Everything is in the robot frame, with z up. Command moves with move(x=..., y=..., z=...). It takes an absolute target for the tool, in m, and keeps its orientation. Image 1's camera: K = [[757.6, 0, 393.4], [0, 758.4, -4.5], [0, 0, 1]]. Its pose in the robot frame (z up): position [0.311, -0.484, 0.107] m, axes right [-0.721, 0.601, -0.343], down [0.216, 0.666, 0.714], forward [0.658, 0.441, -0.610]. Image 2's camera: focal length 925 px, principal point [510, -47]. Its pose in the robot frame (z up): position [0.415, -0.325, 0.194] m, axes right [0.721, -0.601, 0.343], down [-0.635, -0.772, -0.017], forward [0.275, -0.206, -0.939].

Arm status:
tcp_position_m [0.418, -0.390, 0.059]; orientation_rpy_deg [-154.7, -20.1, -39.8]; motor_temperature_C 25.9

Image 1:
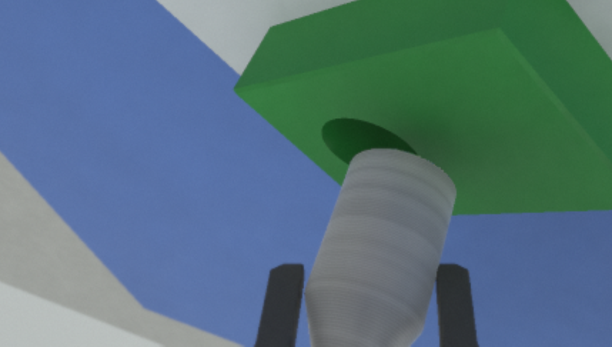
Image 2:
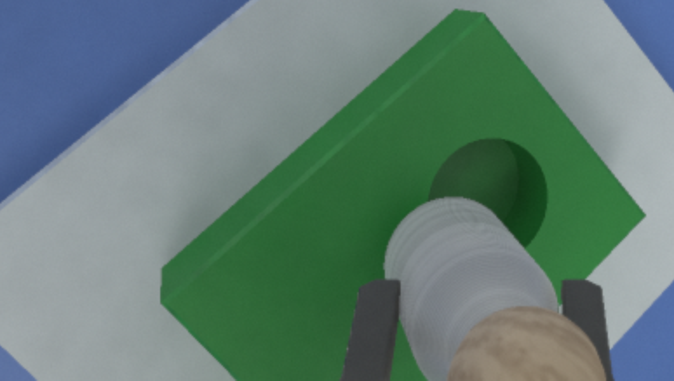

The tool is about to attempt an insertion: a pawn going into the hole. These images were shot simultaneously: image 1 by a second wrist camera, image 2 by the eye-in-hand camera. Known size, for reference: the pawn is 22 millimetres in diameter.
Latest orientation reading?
[-154.7, -20.1, -39.8]
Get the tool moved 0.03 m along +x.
move(x=0.448, y=-0.390, z=0.059)
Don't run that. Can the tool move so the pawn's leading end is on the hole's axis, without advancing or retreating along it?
move(x=0.430, y=-0.391, z=0.059)
